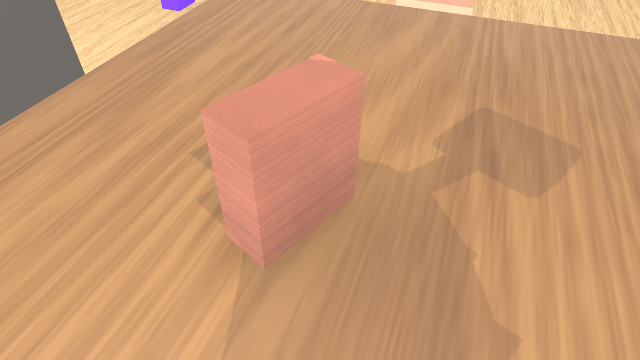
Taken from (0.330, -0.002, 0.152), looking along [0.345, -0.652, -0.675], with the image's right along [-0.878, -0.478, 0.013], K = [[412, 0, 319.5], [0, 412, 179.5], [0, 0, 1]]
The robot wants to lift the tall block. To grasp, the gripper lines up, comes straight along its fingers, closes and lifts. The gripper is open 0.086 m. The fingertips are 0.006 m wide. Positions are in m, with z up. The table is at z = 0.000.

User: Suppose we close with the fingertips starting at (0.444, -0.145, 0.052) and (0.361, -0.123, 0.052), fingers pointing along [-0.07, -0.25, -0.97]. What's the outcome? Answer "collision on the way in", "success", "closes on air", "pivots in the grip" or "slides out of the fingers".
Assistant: success
